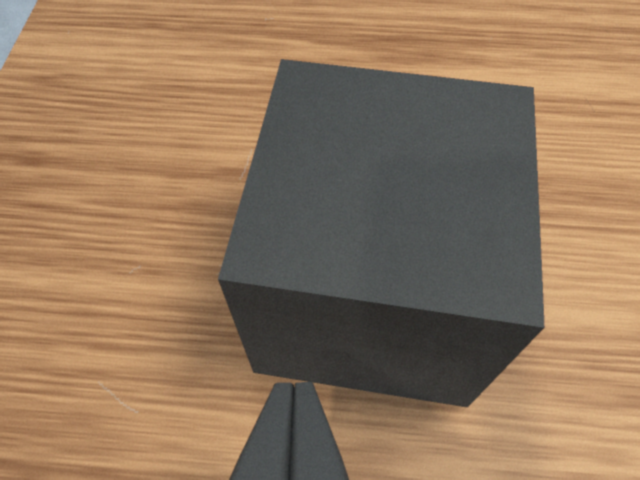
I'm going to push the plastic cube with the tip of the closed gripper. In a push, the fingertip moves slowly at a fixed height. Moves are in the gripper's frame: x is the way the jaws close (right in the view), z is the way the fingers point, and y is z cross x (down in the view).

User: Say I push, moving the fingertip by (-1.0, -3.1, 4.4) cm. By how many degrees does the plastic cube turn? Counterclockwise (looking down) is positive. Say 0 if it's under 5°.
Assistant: -38

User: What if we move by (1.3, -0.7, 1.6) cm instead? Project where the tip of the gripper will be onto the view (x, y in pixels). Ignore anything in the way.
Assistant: (358, 331)

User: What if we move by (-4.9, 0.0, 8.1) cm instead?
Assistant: (150, 238)

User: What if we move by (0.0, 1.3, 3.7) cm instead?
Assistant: (301, 349)

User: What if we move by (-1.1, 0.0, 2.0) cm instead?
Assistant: (249, 349)

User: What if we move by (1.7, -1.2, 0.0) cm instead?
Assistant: (388, 358)

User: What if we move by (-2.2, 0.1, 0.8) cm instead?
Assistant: (188, 389)
